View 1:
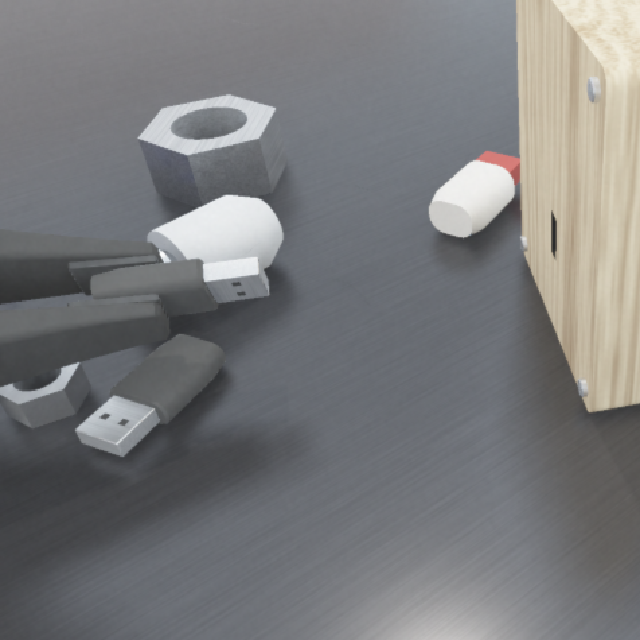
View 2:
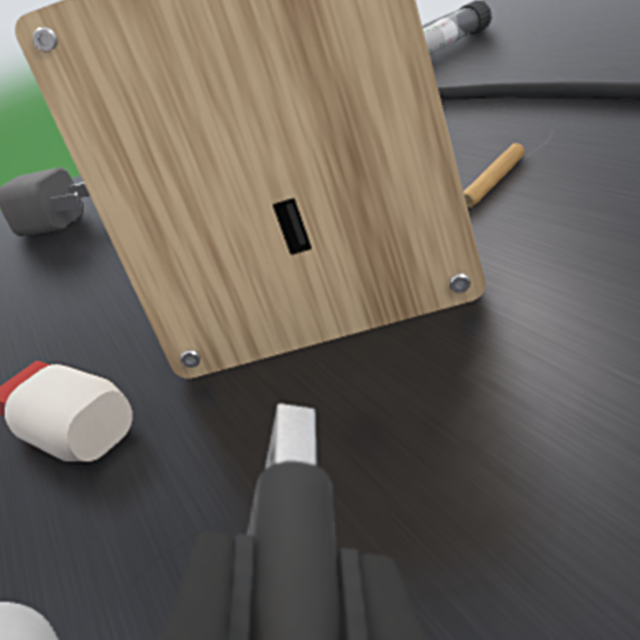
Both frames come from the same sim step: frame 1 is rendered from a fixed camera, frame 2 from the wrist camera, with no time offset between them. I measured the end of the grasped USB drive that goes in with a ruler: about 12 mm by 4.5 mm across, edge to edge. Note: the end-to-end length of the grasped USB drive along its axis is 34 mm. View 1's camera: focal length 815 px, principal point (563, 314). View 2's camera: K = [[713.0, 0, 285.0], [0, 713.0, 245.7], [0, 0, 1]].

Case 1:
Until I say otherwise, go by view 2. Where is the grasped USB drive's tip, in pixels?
(288, 444)
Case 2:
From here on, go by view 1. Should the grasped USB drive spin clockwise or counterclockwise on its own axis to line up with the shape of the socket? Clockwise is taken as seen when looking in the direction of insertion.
counterclockwise
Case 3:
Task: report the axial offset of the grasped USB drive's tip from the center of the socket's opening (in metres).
0.0697 m
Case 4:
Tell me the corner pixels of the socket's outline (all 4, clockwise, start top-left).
(551, 209), (556, 220), (556, 262), (551, 251)
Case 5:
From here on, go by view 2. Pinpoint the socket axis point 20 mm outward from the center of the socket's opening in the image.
(291, 268)
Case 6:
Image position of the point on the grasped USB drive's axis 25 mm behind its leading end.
(284, 626)
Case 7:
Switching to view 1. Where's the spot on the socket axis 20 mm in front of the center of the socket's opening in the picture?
(474, 247)
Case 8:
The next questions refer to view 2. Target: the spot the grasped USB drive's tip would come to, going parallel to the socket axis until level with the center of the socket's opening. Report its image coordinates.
(292, 227)
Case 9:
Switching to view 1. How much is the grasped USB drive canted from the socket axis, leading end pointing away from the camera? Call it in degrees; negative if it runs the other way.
0
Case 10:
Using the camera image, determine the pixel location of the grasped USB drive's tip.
(263, 276)
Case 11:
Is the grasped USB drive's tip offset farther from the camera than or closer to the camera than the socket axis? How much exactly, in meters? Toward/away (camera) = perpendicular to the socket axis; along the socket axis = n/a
0.0000 m
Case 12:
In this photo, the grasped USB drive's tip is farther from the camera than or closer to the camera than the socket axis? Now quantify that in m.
0.0000 m
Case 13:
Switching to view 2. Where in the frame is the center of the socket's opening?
(292, 227)
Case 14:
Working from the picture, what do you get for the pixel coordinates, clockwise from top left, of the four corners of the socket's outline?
(271, 204), (294, 197), (312, 249), (290, 255)
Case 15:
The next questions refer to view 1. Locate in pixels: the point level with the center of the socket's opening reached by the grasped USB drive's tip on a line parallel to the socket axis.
(553, 236)
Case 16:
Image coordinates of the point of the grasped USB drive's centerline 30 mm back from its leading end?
(125, 296)
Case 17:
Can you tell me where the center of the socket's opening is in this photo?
(553, 236)
